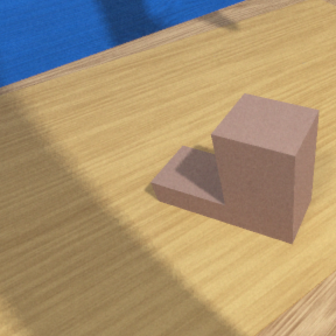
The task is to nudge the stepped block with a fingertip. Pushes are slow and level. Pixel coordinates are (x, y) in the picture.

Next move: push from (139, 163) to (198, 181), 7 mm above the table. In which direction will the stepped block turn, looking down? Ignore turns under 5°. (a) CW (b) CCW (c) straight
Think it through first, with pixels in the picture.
In the picture, it goes mostly right.
The center of mass is at (252, 175). Projected to the push's height, it's at (254, 198).
The push's line passes through the center of mass.
Pushing right, through the center of mass, slides it with almost no turn.
Answer: c
